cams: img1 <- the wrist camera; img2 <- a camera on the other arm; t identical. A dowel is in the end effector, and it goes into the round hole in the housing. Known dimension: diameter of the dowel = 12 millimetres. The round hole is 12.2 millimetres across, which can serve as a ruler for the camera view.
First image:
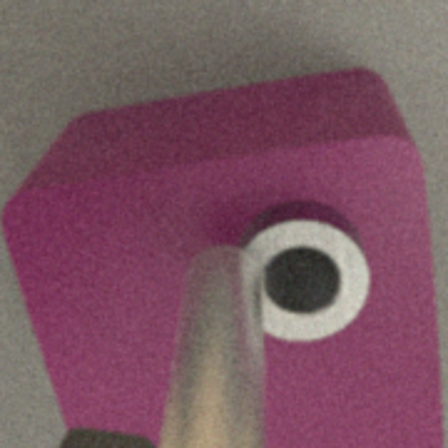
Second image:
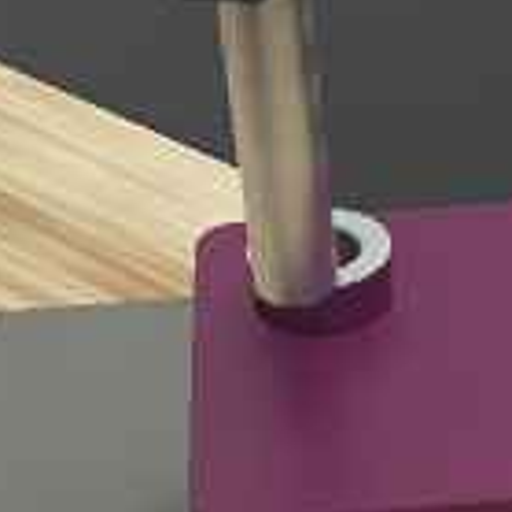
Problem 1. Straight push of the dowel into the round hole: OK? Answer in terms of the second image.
No. Swing the dowel's rear end 2.4 degrees towards the camera, pivoting on its tip. Shift the dowel 3.6 mm right and 11.8 mm away from the camera. Then push it straight in.

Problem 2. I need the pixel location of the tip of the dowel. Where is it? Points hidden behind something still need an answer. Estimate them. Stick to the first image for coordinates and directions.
(224, 275)

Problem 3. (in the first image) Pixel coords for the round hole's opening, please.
(301, 283)

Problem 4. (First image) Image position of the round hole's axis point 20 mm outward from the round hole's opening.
(303, 350)

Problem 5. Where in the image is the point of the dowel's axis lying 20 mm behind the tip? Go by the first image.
(220, 338)

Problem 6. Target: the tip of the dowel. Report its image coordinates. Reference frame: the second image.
(298, 292)

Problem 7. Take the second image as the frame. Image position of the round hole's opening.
(319, 247)

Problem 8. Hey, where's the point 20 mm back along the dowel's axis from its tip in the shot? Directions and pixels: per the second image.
(283, 168)

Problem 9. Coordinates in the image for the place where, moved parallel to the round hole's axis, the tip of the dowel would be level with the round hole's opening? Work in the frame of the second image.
(298, 294)

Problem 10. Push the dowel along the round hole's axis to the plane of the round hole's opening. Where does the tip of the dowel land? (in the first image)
(224, 274)

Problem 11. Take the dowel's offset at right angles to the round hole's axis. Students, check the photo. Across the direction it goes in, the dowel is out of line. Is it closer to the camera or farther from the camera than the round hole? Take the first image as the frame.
Closer

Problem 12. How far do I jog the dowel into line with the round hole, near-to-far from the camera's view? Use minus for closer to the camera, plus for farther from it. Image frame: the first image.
+0.9 mm

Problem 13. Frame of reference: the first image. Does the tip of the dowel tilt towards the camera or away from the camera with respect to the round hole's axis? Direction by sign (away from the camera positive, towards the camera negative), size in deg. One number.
1.6
